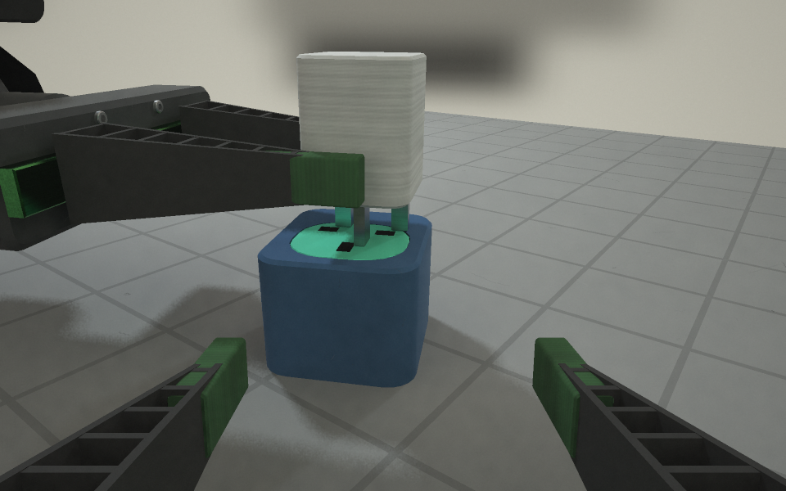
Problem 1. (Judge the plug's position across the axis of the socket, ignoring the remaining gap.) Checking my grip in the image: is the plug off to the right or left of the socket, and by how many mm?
Right, 5.8 mm

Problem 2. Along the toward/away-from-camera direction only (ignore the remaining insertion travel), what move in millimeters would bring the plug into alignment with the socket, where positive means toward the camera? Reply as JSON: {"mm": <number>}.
{"mm": 3.1}

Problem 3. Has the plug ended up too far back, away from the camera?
Yes

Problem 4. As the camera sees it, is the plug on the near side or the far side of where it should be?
the far side
